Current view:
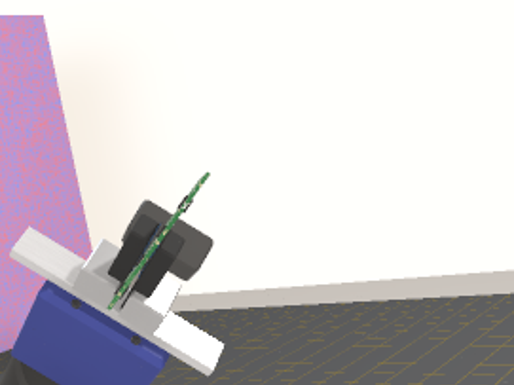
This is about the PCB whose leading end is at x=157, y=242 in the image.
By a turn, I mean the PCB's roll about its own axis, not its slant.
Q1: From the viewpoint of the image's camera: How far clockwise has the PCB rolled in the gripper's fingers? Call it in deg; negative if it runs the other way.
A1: 5.3
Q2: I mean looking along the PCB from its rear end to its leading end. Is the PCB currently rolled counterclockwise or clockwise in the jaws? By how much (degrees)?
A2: Counterclockwise, 5.3 degrees
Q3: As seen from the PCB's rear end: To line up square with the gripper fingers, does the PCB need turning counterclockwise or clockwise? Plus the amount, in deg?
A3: Clockwise, 5.3 degrees
